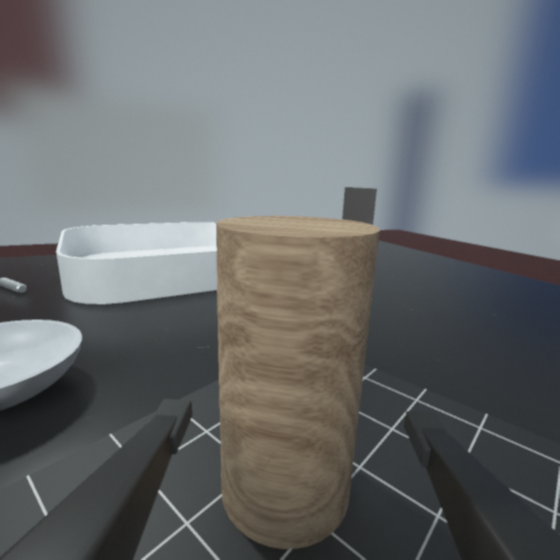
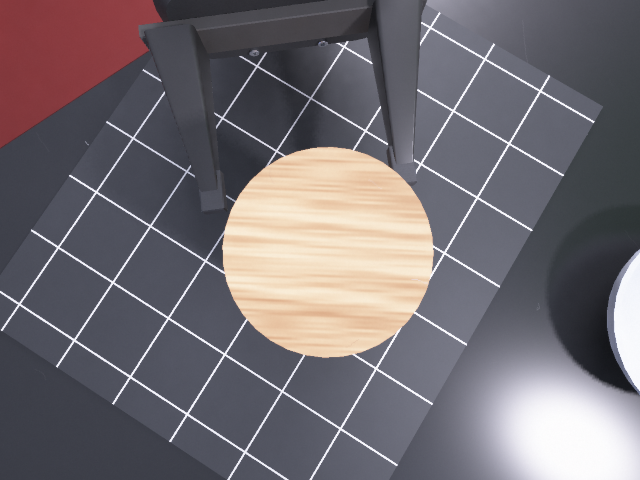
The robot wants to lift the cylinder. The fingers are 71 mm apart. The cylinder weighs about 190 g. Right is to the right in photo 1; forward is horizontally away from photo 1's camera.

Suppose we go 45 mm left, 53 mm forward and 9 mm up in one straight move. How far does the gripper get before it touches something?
About 19 mm
